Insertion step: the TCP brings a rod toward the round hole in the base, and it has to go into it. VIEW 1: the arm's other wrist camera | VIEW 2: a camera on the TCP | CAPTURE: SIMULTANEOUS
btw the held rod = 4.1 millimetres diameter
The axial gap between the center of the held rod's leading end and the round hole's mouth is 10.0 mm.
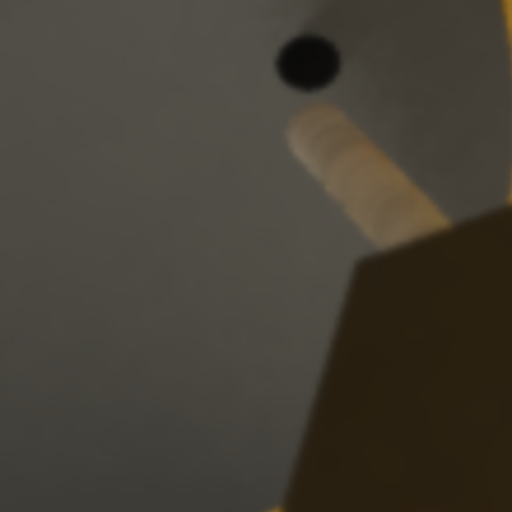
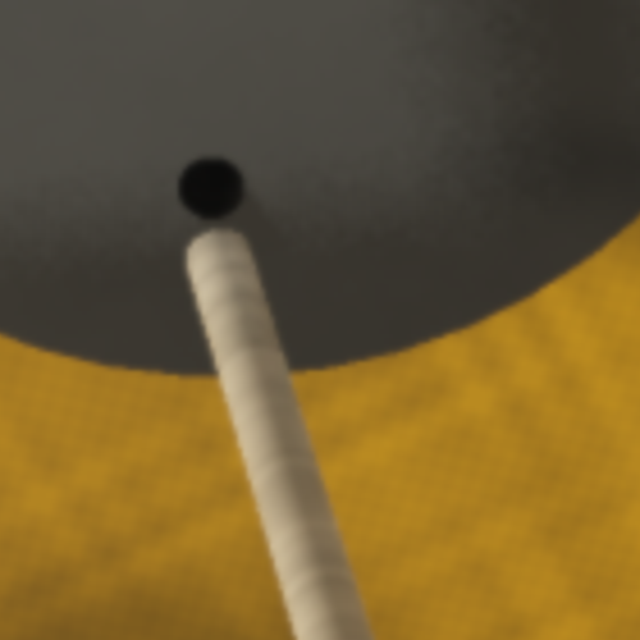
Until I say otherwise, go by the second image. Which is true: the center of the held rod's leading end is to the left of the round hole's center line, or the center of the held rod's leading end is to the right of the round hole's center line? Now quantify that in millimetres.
0 mm
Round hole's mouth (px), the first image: (308, 63)
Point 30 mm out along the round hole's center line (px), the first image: (315, 301)
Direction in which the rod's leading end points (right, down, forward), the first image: [-0.29, -0.16, 0.94]

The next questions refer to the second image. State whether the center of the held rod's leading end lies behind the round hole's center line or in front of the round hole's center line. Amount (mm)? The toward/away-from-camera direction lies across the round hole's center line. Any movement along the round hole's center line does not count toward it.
0 mm
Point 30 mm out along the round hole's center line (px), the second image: (219, 381)
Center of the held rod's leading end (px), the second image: (217, 252)
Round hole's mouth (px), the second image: (211, 188)
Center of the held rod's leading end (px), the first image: (316, 131)
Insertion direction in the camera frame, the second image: [-0.07, -0.42, 0.90]
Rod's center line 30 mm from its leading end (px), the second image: (319, 585)
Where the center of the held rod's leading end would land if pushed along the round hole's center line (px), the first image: (313, 59)
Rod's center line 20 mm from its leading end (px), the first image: (394, 214)

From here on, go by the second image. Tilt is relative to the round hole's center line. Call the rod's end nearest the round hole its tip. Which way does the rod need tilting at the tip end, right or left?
Right
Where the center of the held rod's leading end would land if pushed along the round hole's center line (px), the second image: (214, 194)

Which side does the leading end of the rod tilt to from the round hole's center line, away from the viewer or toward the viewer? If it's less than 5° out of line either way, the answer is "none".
Toward
